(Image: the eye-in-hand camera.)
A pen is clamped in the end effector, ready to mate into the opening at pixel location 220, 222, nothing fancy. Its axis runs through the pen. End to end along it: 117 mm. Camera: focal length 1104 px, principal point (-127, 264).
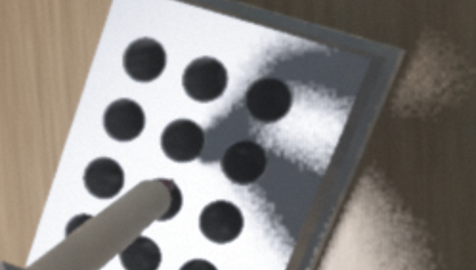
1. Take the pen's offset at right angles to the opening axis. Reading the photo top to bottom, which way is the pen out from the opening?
Toward the top
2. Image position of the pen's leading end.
(173, 180)
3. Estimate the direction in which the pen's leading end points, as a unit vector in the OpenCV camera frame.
[0.49, -0.28, 0.83]
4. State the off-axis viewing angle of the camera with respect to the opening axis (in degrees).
14.0°
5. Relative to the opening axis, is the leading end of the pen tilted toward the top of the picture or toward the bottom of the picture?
up
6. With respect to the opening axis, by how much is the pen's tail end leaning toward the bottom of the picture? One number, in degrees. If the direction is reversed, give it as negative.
6.6
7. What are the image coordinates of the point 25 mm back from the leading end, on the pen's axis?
(137, 208)
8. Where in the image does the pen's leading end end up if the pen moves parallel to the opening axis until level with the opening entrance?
(191, 172)
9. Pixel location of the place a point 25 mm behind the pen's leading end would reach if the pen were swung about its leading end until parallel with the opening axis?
(140, 194)
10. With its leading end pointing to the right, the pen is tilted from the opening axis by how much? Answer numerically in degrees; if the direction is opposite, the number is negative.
0.8
